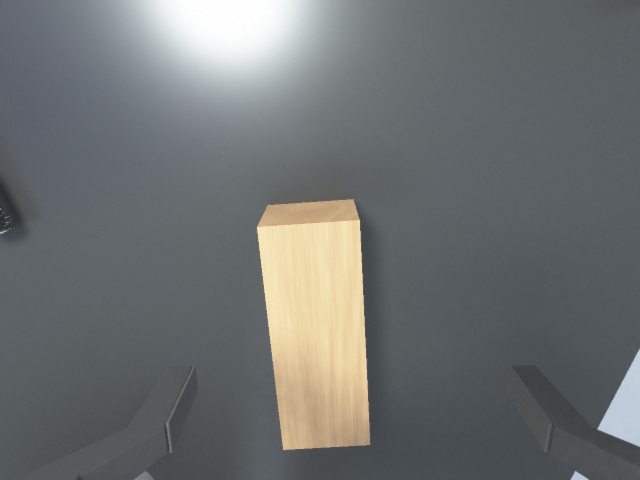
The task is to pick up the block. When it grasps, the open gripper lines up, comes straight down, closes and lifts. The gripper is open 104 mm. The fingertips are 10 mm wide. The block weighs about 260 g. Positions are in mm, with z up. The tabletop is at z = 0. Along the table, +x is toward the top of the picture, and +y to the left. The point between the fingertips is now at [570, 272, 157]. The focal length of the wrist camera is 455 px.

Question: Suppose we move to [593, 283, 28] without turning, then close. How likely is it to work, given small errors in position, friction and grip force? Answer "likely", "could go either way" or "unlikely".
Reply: likely

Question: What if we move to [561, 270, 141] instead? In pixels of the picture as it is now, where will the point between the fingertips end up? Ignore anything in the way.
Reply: [355, 373]

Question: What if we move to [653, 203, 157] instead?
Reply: [606, 123]
